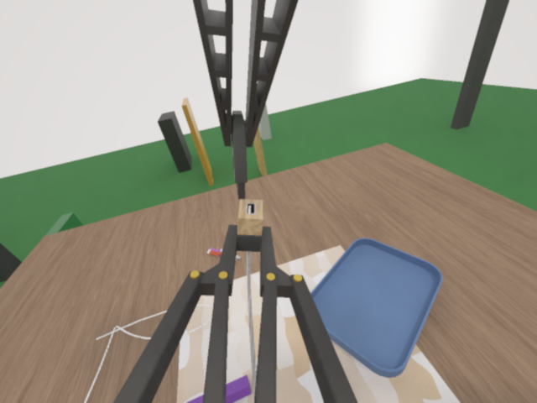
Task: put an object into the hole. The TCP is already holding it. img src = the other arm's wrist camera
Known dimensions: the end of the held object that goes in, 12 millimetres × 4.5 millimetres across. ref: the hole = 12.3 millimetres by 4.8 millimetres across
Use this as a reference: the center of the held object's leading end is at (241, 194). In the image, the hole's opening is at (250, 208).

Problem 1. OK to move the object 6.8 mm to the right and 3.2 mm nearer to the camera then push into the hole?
Not yet. Tilt the object's rear end 4° to the right, pivoting on its tip. Roll it 9° clockwise, as seen from its rear end. Then make that move, and guide it straight in.
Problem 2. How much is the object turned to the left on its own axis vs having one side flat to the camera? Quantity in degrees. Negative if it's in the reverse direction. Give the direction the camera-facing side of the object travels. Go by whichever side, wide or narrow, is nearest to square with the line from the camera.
-4
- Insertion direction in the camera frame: [-0.09, 0.85, 0.52]
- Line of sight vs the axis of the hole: 57°
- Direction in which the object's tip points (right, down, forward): [-0.02, 0.84, 0.53]
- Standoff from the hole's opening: 8.3 mm
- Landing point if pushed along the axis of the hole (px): (240, 205)
